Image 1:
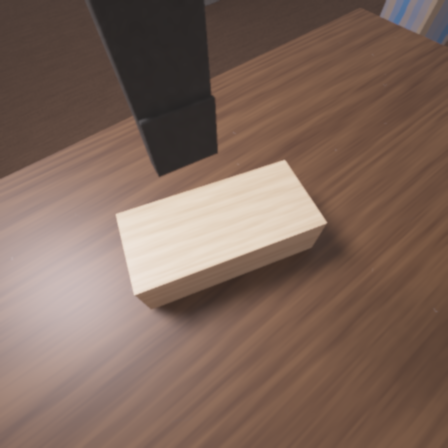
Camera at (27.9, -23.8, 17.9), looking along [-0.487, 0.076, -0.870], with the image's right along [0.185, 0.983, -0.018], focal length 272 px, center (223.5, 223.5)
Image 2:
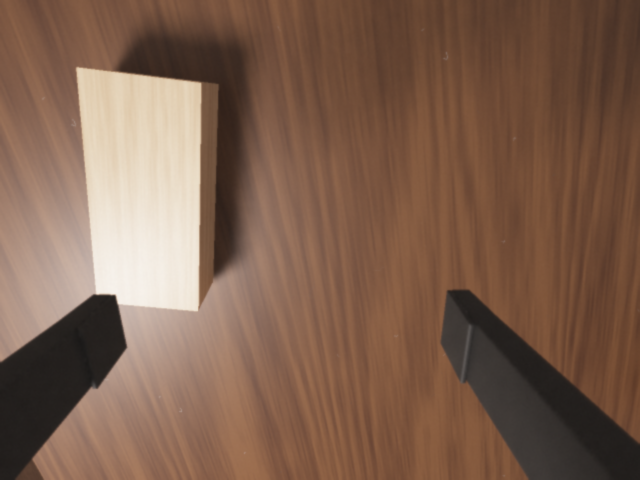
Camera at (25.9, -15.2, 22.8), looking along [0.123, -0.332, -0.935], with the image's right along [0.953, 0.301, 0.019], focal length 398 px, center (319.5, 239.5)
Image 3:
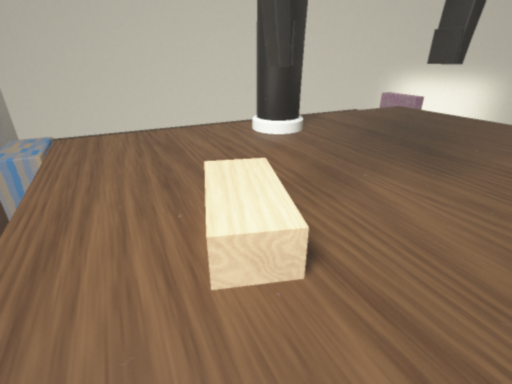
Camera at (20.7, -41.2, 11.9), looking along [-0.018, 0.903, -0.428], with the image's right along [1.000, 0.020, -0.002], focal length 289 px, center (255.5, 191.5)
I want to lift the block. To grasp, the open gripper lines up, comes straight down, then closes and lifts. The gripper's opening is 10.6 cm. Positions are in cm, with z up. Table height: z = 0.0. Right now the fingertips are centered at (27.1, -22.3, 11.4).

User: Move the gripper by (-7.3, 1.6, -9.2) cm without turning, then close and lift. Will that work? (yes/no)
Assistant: yes

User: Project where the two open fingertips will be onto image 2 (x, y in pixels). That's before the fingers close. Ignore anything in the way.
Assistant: (62, 160) and (270, 159)

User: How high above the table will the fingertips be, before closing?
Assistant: 2.2 cm
